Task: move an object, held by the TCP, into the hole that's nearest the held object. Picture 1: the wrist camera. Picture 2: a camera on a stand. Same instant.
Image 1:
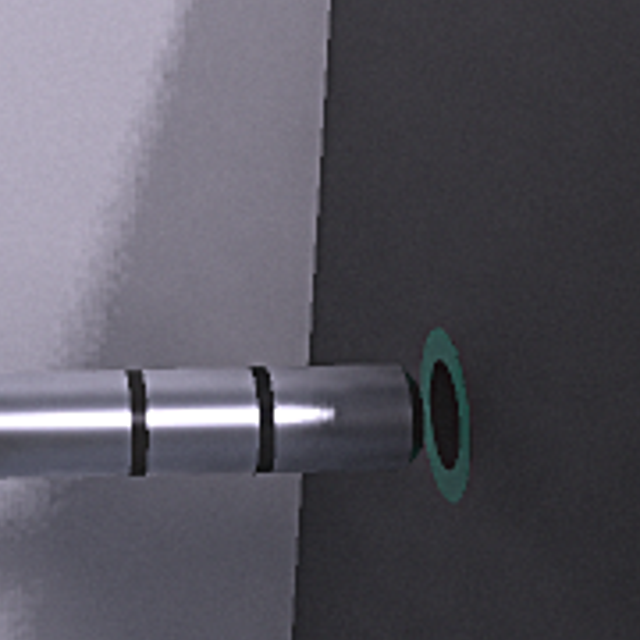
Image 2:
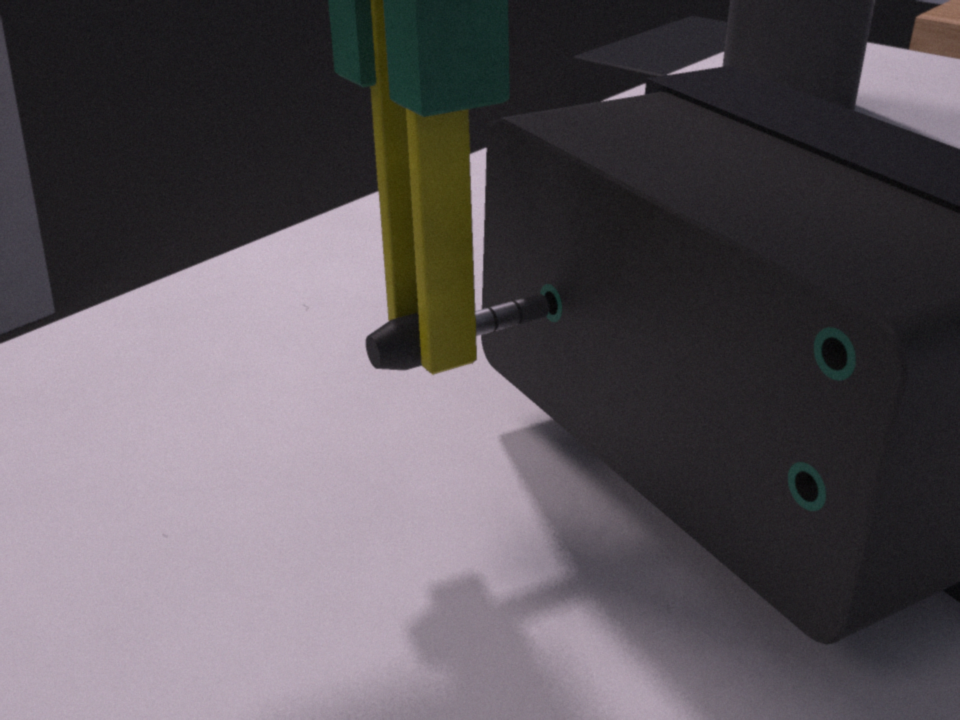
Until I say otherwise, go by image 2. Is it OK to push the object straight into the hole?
Yes. It's lined up and straight, so push it straight in.
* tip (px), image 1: (415, 416)
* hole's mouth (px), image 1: (445, 414)
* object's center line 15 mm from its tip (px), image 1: (167, 422)
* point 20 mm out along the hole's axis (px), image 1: (115, 433)
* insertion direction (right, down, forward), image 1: [1.00, -0.05, 0.02]
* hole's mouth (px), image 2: (551, 303)
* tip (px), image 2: (545, 304)
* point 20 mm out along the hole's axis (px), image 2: (487, 319)
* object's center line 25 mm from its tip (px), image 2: (463, 327)
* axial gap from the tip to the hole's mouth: 2 mm
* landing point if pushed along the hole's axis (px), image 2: (551, 303)
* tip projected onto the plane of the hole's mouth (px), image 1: (445, 414)
